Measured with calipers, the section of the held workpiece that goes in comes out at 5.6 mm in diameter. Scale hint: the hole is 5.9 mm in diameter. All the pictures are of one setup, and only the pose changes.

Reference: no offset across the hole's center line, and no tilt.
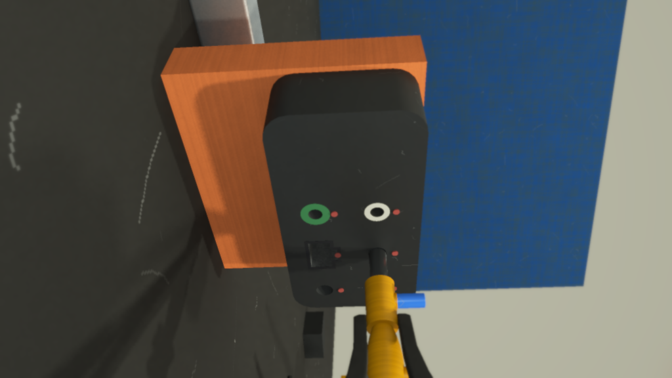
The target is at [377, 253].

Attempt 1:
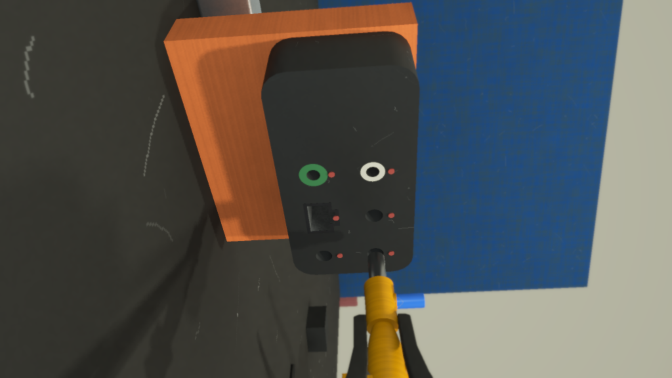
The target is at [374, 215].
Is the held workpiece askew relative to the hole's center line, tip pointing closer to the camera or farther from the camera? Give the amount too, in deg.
2.9° farther
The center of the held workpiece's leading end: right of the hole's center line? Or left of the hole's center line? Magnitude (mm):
0.5 mm left

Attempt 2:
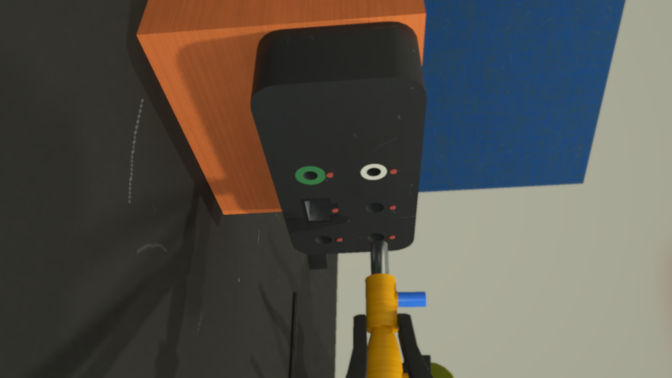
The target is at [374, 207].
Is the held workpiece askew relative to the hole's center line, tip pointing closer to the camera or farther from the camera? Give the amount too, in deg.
1.4° closer
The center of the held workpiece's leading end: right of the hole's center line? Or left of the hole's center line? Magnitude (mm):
0.5 mm right

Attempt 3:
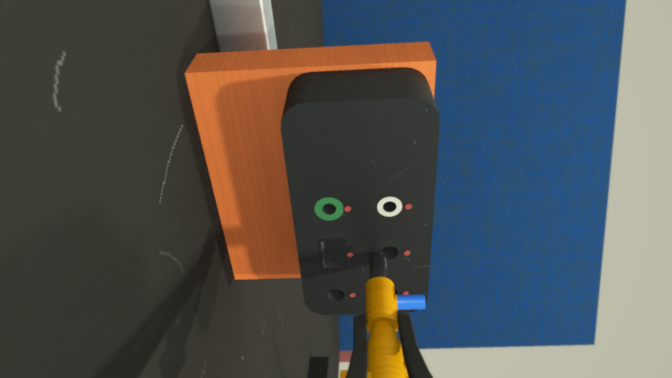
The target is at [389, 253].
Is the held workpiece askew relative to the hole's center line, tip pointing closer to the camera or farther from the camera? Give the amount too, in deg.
0.0°
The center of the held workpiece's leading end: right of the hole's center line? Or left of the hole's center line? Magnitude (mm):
4.2 mm left

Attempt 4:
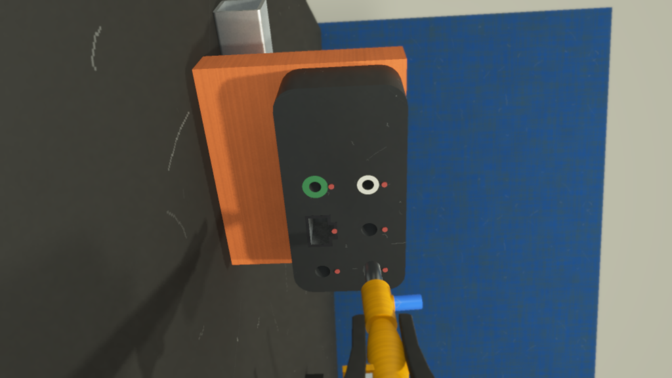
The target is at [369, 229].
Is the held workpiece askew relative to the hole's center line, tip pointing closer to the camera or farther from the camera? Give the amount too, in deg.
2.5° farther
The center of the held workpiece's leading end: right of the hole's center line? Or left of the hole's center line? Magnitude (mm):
0.0 mm

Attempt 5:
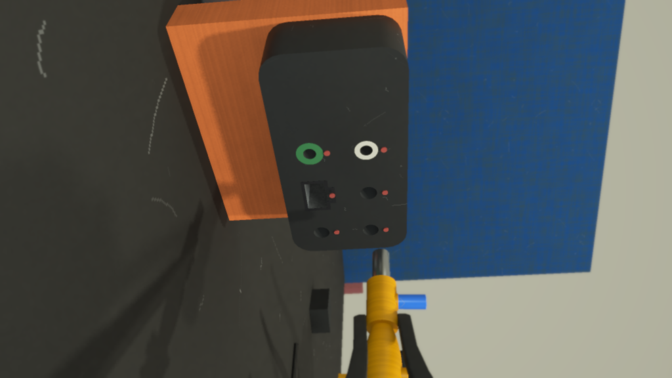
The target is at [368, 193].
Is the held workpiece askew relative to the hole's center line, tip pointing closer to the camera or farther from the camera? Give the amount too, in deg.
0.3° farther
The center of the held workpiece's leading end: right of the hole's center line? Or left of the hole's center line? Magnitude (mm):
2.7 mm right

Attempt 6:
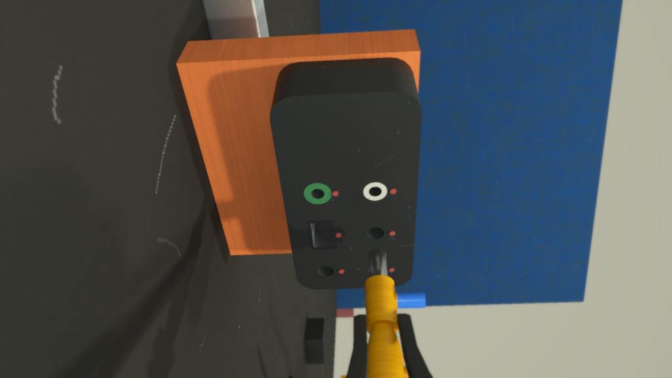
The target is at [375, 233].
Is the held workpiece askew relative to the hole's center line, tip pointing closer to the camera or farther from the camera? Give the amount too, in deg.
2.4° closer

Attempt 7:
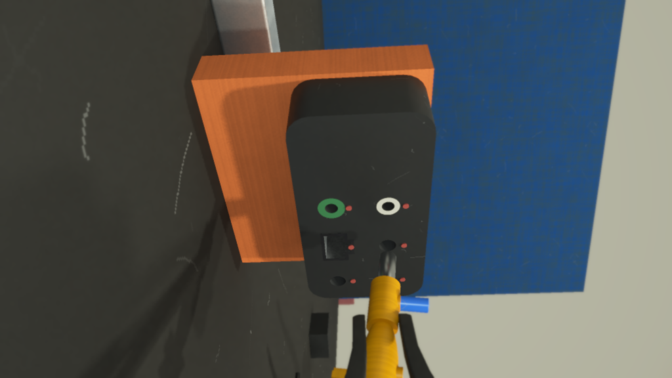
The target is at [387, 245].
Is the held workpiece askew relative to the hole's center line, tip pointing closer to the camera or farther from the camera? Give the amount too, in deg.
2.9° farther
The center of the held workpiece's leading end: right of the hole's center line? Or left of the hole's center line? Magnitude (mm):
0.2 mm left
